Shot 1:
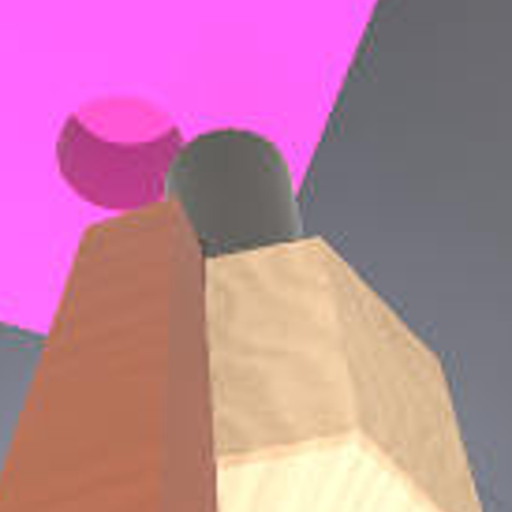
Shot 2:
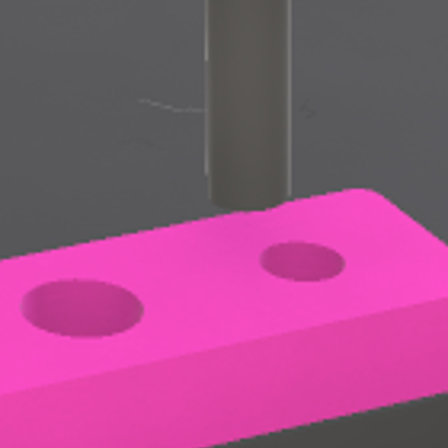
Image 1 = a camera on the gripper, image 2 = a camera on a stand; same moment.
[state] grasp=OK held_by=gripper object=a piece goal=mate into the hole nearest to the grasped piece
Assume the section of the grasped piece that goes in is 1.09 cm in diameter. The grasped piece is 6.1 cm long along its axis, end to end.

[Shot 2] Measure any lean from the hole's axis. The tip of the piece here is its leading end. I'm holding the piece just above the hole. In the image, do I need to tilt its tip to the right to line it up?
No
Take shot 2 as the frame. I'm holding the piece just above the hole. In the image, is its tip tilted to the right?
Yes
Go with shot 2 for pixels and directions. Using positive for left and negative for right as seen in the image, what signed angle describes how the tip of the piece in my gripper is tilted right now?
-5°
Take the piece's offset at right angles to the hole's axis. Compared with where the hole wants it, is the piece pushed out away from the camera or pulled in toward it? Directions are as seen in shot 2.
Pushed out
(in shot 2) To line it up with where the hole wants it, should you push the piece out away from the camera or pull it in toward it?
Pull in
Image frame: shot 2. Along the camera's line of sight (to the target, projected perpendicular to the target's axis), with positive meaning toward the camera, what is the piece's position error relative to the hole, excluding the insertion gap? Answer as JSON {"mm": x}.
{"mm": -5.7}
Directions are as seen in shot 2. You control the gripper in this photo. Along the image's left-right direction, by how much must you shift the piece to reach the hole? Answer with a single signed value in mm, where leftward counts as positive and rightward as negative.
-7.6 mm
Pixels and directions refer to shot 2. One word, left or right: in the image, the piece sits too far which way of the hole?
left
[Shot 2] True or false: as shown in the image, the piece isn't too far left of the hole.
False
